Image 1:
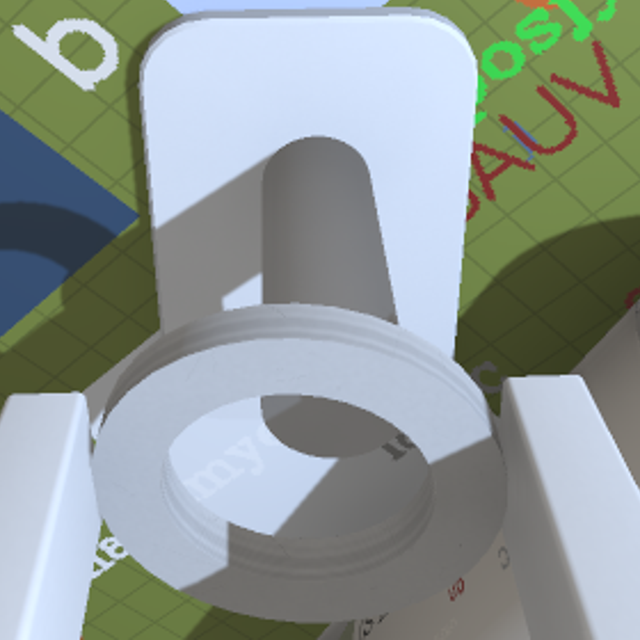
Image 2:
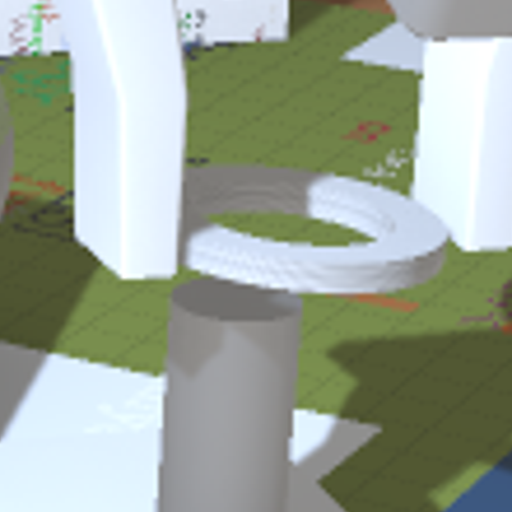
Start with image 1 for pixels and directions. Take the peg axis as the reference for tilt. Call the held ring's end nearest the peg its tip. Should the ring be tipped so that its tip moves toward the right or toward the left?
Its tip should move toward the left.
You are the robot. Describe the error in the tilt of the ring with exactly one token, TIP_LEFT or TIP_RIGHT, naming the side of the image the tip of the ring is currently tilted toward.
TIP_RIGHT
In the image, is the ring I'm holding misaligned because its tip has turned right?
Yes
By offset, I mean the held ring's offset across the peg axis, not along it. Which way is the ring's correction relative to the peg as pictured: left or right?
Right
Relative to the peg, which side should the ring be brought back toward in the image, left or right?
Right
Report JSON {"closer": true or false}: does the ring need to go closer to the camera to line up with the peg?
{"closer": false}
